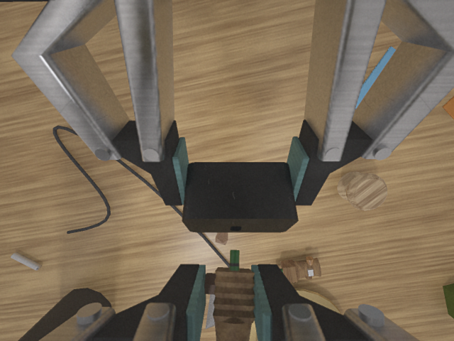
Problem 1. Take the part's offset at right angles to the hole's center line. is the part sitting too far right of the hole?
no
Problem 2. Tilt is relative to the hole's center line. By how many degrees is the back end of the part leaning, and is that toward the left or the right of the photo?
2.7°, toward the left.
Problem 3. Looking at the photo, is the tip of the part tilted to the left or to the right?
To the right.
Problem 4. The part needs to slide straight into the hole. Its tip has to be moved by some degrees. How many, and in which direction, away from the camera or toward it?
6.4 degrees, away from the camera.
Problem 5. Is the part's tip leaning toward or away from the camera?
It's leaning toward the camera.
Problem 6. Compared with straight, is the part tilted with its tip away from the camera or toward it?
It's tilted with its tip toward the camera.
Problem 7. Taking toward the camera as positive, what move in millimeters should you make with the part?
-4.4 mm
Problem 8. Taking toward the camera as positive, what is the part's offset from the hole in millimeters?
4.4 mm
